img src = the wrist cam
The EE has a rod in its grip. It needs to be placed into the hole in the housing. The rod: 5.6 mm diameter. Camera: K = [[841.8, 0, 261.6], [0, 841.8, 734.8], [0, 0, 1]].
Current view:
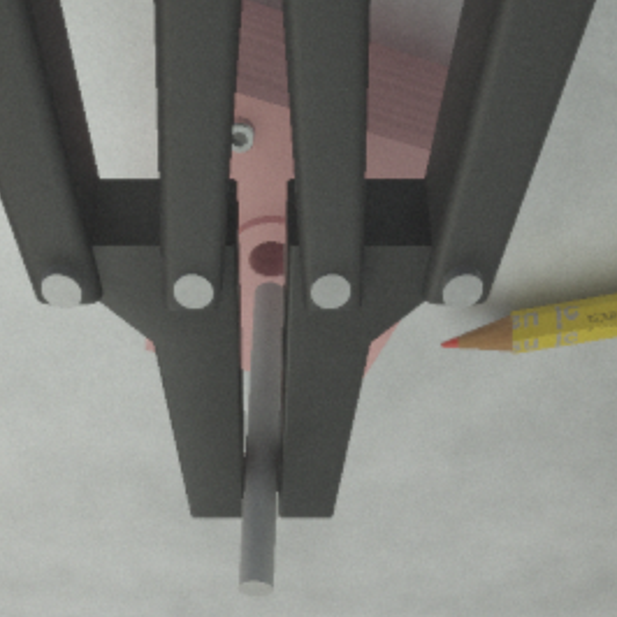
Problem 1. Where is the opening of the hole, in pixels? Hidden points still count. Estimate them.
(271, 260)

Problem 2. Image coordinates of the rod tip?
(270, 294)

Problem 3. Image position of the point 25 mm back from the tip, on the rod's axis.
(264, 418)

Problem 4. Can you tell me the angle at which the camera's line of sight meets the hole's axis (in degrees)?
46

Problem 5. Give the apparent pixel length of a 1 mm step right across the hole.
5.8

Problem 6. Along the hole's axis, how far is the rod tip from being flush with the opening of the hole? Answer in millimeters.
5 mm

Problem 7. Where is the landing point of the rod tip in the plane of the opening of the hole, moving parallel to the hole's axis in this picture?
(270, 272)

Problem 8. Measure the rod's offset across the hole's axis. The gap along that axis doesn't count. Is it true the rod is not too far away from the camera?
No

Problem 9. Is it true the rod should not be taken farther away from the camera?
Yes
